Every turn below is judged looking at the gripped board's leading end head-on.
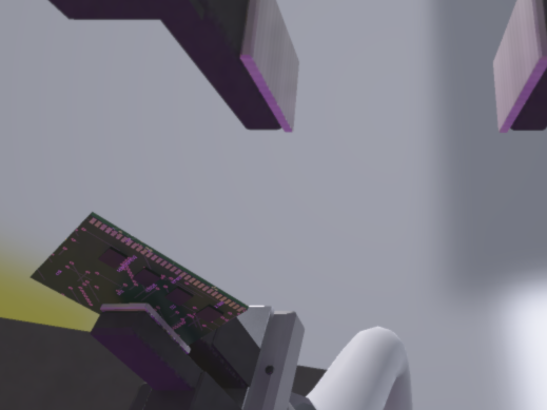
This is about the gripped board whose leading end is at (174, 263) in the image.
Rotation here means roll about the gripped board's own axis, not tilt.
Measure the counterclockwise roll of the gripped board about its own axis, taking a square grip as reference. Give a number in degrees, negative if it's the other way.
-5

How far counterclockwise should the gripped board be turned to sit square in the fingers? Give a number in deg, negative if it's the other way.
5
